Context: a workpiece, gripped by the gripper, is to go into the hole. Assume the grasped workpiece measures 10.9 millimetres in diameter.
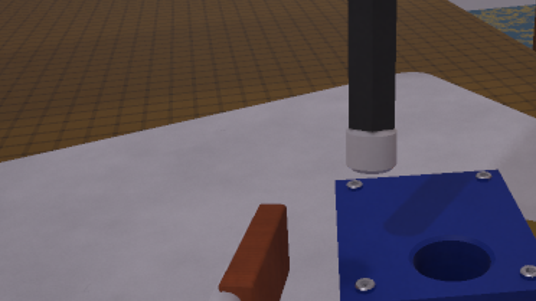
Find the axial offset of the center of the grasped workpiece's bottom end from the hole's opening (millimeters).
22.3 mm
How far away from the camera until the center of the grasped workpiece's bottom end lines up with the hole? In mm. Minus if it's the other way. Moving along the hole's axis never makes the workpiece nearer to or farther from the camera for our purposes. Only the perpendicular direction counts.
-1.4
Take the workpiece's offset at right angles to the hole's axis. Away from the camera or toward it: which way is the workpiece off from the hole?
away
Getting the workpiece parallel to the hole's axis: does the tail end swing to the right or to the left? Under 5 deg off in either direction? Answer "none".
none
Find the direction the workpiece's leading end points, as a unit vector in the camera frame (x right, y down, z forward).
[-0.02, 0.92, 0.40]
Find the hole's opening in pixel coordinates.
(451, 257)
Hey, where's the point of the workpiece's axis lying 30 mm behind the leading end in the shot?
(371, 22)
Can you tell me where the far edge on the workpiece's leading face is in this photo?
(372, 161)
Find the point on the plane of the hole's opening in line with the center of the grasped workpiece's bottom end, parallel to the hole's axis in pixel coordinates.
(375, 254)
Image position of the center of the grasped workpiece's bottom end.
(371, 167)
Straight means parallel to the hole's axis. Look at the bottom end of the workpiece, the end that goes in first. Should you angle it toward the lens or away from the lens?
away
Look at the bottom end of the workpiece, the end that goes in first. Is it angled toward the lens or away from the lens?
toward
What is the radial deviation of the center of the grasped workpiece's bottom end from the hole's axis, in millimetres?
17.7 mm
